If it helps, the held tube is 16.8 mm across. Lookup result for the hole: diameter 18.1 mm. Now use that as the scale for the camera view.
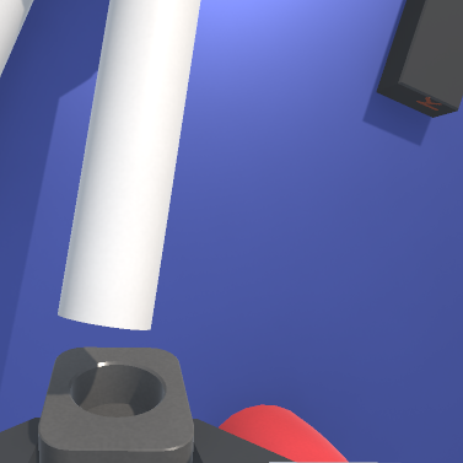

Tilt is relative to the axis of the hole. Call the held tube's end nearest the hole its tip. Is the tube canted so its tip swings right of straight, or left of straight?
Left
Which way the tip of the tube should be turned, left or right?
It should be turned to the right.
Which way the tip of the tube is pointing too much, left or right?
It points too much to the left.
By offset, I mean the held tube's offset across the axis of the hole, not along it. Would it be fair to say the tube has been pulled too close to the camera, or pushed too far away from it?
pulled
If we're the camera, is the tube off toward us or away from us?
toward us
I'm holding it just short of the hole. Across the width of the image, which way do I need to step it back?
To the right.
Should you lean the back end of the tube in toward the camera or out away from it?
toward
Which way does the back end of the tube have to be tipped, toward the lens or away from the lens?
Toward the lens
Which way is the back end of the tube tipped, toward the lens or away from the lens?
Away from the lens
